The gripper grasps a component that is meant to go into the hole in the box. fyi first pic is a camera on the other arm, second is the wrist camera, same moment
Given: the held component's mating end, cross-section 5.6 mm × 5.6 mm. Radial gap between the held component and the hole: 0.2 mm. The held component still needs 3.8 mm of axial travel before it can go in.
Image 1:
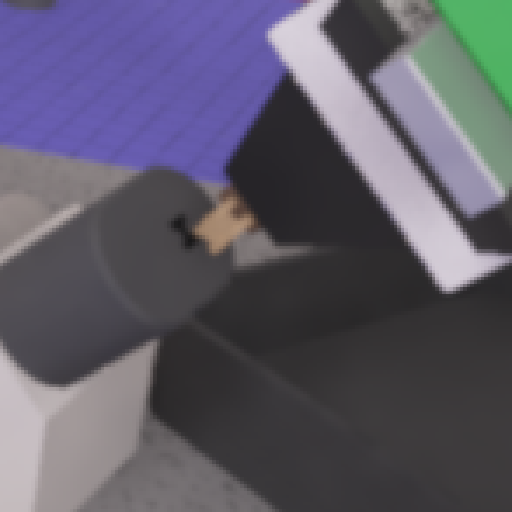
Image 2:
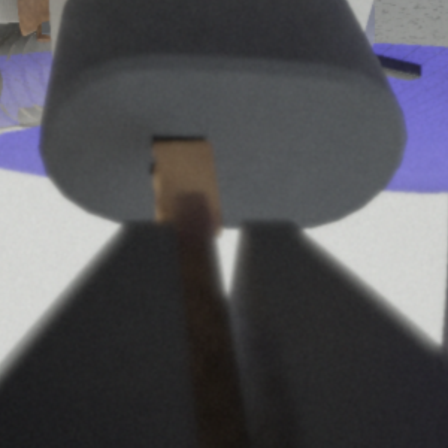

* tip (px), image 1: (209, 236)
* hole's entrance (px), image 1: (184, 232)
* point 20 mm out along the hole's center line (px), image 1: (272, 179)
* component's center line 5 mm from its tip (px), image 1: (228, 220)
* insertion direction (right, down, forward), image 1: [-0.63, 0.43, 0.65]
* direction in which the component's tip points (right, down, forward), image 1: [-0.51, 0.53, 0.67]
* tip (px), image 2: (181, 159)
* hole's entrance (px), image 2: (177, 156)
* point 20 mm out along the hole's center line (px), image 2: (186, 306)
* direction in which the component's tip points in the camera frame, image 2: [-0.07, -0.88, 0.46]
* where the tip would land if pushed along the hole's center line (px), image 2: (180, 135)
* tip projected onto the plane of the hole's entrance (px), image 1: (193, 246)

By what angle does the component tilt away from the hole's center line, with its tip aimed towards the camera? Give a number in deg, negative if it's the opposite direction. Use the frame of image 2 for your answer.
9.2

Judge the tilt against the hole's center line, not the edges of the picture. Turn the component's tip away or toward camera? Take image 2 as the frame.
away

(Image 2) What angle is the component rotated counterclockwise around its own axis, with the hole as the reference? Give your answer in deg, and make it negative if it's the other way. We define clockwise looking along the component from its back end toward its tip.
2.4

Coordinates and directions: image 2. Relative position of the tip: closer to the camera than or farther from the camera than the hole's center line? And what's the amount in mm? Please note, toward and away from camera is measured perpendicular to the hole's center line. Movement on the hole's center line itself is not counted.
closer, 2.9 mm

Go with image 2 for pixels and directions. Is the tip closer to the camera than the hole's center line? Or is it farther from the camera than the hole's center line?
closer

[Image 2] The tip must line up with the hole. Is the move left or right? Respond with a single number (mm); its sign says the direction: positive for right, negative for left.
-0.4

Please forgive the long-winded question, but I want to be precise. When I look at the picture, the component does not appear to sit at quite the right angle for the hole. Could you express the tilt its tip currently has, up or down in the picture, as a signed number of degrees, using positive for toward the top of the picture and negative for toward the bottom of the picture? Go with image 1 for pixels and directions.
-8.6°

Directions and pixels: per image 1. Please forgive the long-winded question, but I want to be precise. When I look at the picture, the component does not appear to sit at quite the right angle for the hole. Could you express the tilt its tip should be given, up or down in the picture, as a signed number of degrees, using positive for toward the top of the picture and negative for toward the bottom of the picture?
+8.6°
